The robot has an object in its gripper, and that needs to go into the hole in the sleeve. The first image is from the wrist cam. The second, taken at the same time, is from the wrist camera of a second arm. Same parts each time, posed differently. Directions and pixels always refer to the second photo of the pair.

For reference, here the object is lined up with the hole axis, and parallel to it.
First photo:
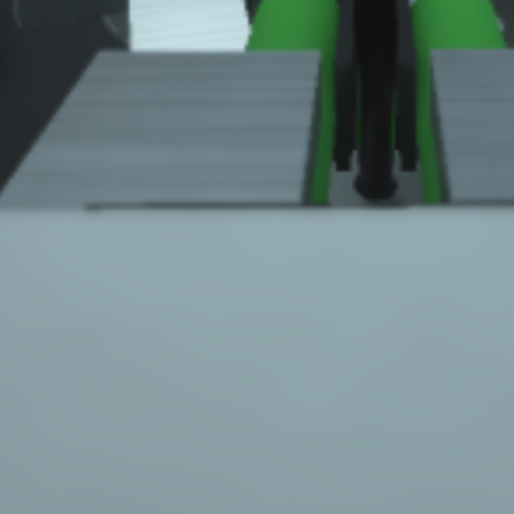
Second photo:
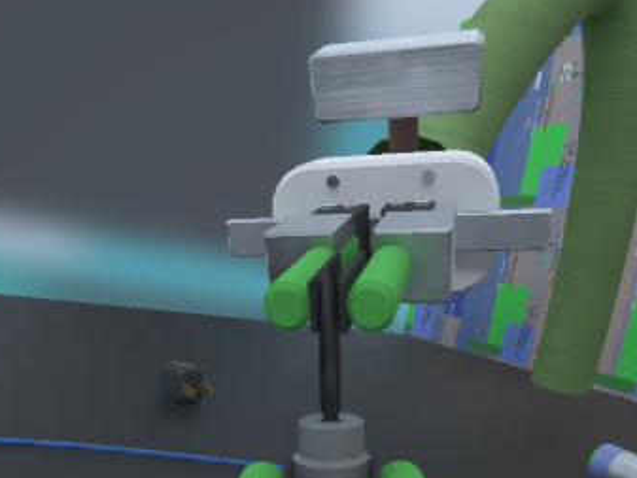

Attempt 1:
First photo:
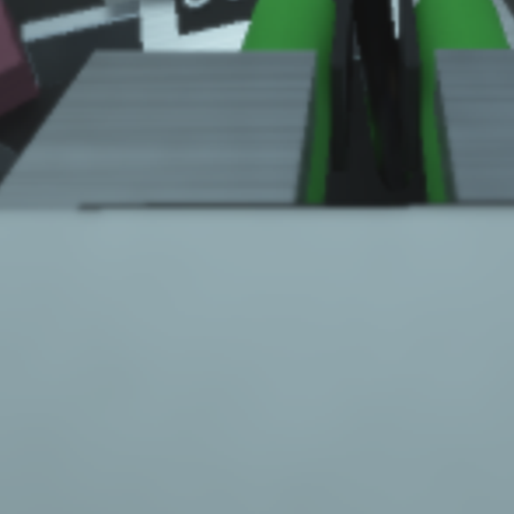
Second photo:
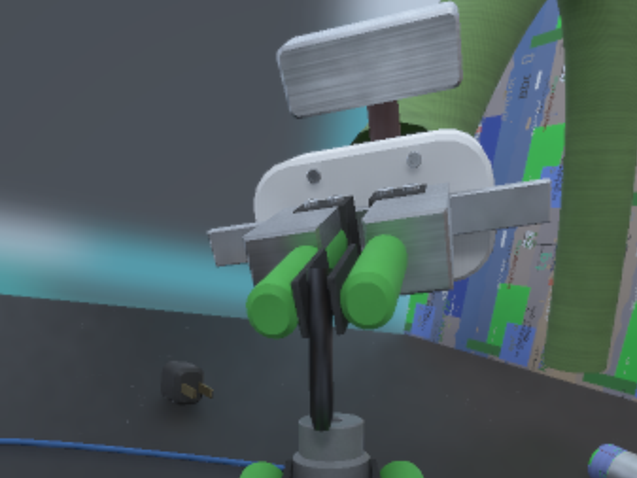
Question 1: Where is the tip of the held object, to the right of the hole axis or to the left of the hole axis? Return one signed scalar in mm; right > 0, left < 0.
-2.1
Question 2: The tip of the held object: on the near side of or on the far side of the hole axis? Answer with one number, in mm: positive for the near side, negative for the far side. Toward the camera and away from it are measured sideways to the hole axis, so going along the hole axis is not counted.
11.5

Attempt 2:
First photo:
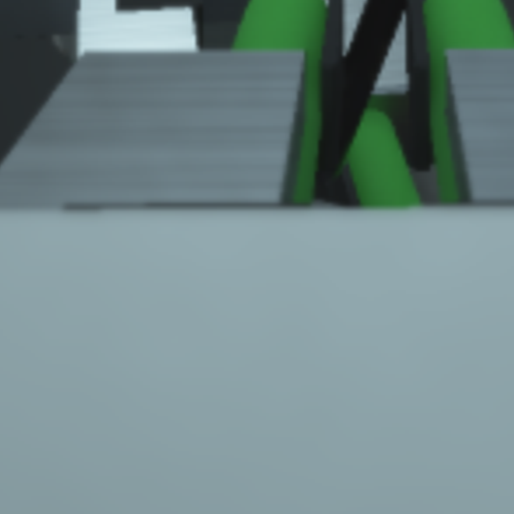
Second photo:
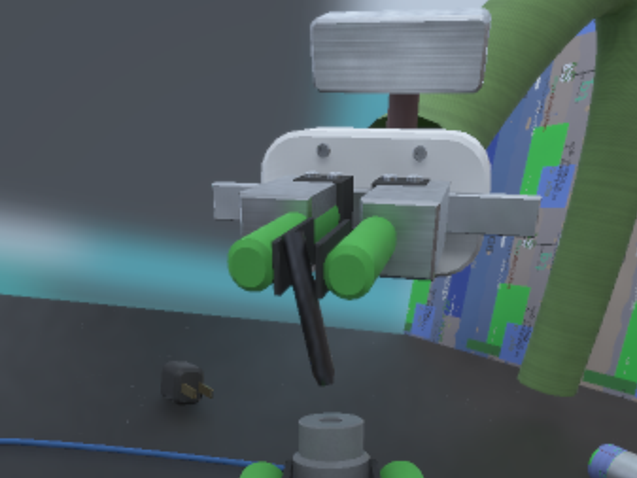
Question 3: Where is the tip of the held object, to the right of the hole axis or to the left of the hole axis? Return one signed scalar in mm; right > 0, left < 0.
-1.0
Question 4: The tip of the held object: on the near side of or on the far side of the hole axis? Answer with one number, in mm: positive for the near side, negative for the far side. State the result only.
3.2

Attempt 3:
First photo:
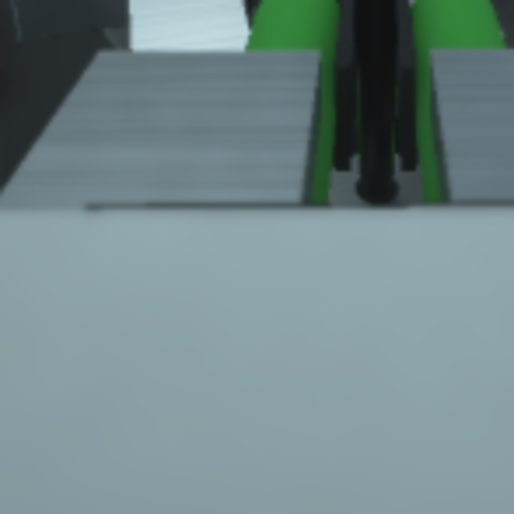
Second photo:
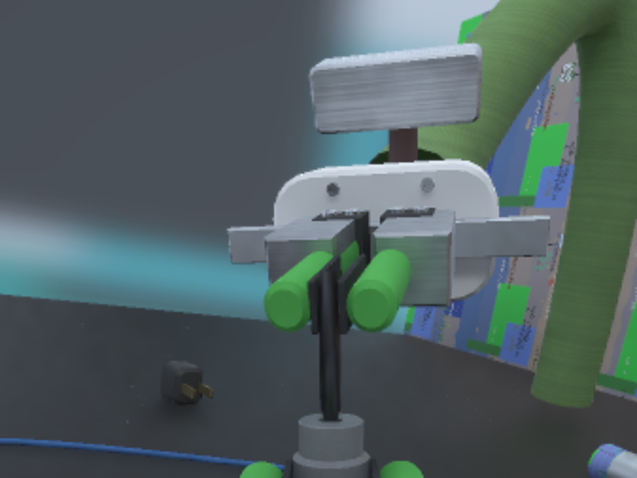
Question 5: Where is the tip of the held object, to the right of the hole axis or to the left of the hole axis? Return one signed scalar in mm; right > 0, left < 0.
0.0
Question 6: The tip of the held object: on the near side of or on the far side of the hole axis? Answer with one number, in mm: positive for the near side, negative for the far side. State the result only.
0.0

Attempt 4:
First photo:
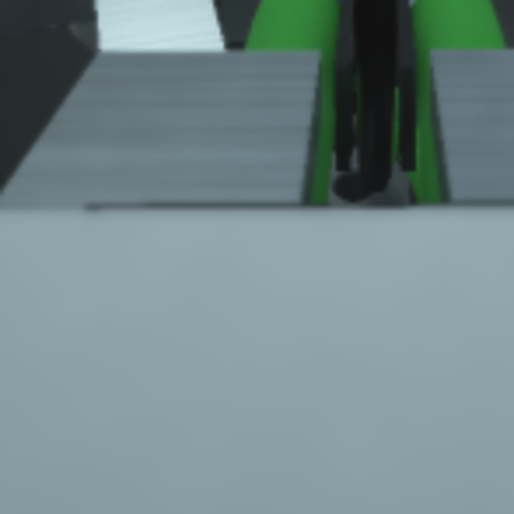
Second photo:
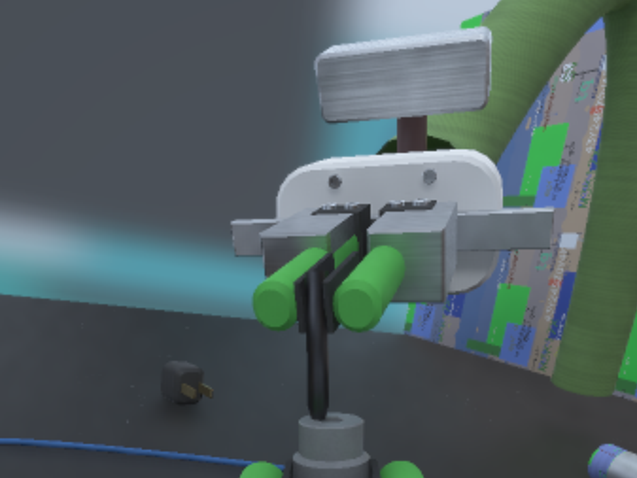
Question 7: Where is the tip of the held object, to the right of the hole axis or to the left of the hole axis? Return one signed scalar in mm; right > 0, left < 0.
-3.1
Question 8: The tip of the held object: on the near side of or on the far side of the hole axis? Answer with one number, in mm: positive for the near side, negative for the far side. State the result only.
-0.7
